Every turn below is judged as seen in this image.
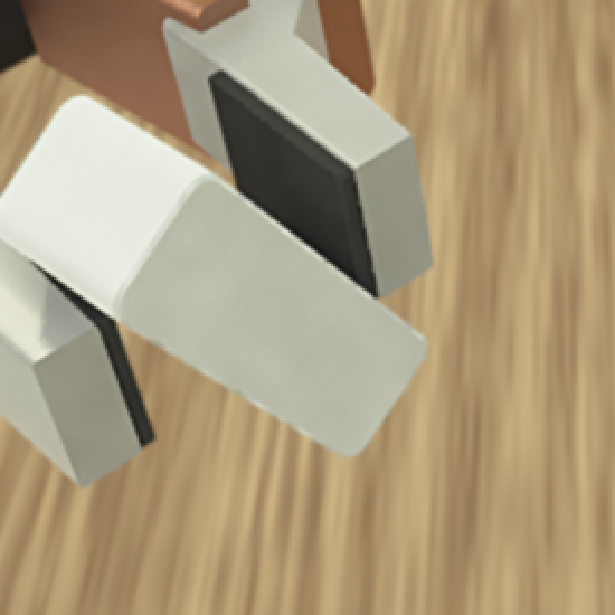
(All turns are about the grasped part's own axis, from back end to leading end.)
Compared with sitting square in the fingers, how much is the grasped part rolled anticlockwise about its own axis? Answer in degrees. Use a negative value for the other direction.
+28
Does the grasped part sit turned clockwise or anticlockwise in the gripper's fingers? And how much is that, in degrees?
28 degrees anticlockwise
